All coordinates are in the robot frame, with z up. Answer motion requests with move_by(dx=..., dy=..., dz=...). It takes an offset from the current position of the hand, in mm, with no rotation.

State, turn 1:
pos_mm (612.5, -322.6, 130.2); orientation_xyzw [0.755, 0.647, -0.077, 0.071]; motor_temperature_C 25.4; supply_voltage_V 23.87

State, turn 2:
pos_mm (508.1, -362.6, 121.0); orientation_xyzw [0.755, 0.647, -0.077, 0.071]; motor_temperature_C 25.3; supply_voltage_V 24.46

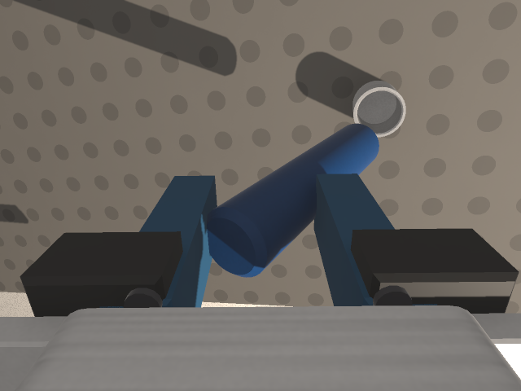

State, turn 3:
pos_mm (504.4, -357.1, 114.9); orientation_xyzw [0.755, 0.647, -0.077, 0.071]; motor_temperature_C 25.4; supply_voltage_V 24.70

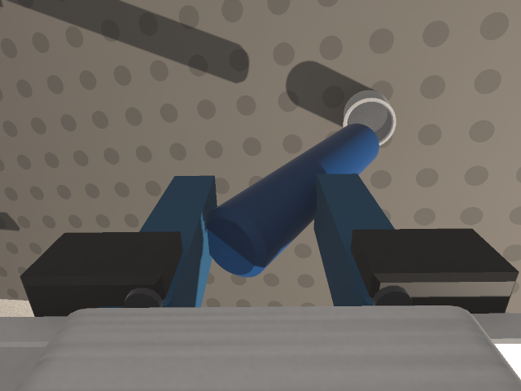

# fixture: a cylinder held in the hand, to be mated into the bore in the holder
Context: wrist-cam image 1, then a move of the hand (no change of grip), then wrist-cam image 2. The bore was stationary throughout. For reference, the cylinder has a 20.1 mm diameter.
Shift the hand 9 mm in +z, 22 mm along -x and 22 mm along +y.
move_by(dx=-22.0, dy=22.0, dz=9.0)
